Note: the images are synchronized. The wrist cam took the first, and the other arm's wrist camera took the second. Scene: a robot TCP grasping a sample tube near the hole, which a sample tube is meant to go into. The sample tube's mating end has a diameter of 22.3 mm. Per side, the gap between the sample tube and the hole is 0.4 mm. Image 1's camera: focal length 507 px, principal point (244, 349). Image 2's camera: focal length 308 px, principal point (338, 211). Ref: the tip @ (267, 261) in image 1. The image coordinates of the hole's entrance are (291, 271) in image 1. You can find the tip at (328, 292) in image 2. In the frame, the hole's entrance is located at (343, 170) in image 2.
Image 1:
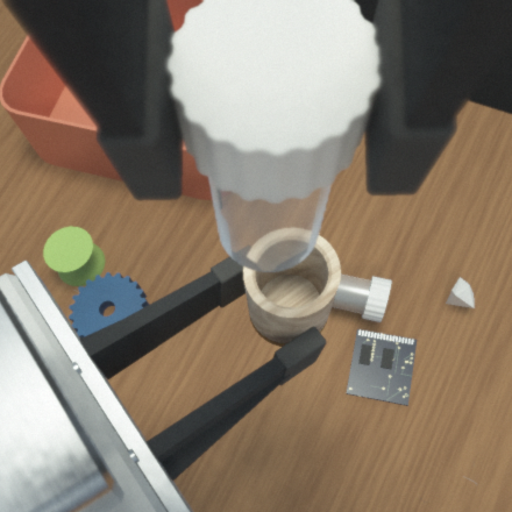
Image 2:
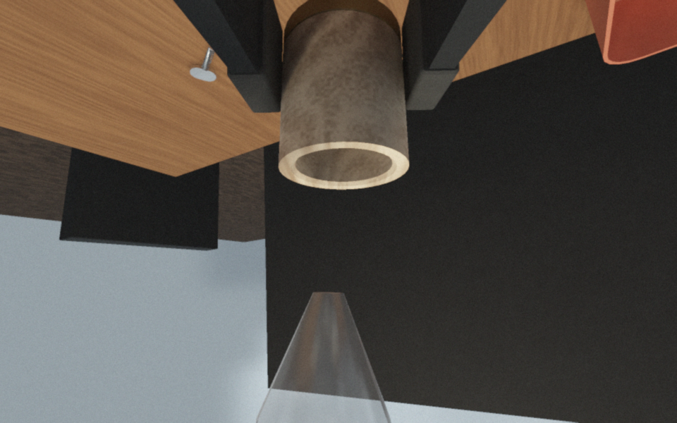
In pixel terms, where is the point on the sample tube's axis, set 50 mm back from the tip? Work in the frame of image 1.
(271, 137)

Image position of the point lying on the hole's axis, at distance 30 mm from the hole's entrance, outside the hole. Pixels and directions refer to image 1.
(295, 224)

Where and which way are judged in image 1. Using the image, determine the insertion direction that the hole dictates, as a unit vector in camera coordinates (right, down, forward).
[0.06, 0.26, 0.97]

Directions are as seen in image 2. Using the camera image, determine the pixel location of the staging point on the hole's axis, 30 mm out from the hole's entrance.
(345, 301)

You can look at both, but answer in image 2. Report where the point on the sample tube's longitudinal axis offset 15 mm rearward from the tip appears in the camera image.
(325, 383)

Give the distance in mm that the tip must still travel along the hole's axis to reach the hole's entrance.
28 mm

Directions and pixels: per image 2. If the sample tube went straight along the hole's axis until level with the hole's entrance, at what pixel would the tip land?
(328, 150)

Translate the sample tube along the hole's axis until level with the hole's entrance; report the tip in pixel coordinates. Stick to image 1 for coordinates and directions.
(268, 299)

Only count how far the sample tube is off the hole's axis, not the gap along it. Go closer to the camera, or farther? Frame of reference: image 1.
Farther.

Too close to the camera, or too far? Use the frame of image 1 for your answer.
Too close.

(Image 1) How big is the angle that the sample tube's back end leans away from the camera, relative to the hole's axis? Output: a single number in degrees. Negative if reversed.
-1

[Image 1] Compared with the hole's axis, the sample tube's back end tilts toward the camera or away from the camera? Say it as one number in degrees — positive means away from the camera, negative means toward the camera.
-1

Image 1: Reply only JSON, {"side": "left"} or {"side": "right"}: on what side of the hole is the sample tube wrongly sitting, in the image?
{"side": "left"}

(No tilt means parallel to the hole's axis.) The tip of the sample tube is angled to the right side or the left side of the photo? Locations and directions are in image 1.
It is angled to the left side.
